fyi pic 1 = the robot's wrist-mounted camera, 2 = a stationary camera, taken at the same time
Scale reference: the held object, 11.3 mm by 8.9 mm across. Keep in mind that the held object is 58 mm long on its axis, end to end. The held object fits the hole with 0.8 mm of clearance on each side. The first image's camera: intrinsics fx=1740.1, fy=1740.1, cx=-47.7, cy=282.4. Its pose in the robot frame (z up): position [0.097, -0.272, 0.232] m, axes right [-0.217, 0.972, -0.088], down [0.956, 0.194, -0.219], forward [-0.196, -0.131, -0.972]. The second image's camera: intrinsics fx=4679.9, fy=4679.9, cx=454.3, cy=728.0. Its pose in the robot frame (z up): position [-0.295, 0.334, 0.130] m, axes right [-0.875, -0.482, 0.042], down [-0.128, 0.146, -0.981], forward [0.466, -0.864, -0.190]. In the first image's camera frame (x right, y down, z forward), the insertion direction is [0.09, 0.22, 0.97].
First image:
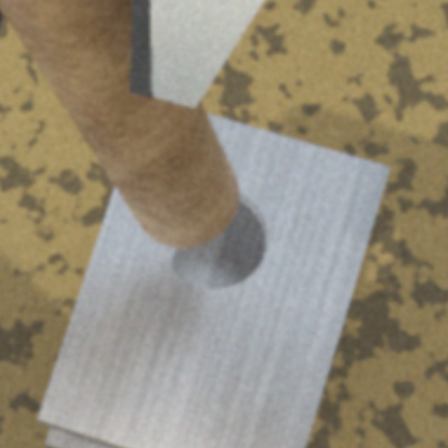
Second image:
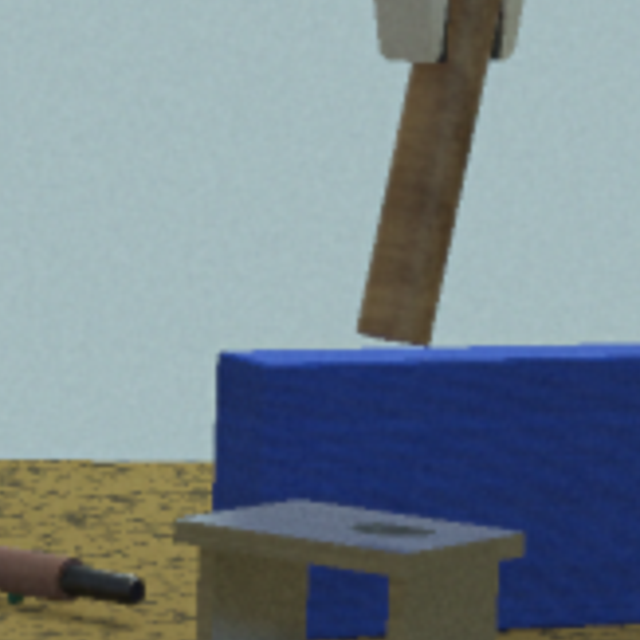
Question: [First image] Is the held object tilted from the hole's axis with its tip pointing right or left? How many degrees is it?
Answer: right, 13 degrees

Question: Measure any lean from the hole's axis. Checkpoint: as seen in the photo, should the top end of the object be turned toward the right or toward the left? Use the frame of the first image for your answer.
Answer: right

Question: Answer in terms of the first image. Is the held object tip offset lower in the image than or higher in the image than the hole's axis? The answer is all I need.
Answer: lower

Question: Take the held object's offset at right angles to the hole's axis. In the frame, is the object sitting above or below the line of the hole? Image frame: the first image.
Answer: Below

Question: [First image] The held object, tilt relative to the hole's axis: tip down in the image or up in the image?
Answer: down

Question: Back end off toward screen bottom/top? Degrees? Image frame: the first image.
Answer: Toward screen top, 6°

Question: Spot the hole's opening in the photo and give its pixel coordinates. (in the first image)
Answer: [214, 236]

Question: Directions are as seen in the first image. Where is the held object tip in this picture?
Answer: [186, 197]

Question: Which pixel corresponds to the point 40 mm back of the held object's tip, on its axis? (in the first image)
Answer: [93, 31]

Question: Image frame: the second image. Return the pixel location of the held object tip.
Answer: [392, 339]

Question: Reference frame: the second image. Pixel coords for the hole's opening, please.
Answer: [393, 529]

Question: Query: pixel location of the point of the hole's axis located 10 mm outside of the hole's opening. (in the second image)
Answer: [396, 463]

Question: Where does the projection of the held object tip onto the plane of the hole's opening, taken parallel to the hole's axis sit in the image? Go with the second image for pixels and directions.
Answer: [385, 524]

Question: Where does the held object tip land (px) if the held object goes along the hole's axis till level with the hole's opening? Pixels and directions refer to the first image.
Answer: [176, 259]
